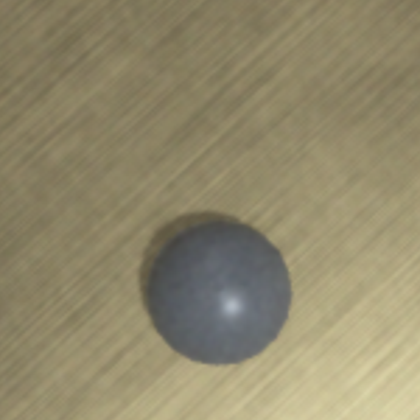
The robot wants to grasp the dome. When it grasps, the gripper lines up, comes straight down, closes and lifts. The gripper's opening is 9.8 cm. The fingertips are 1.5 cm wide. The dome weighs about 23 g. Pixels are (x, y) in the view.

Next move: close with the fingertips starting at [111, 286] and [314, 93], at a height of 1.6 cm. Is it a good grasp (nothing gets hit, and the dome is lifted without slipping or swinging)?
No.
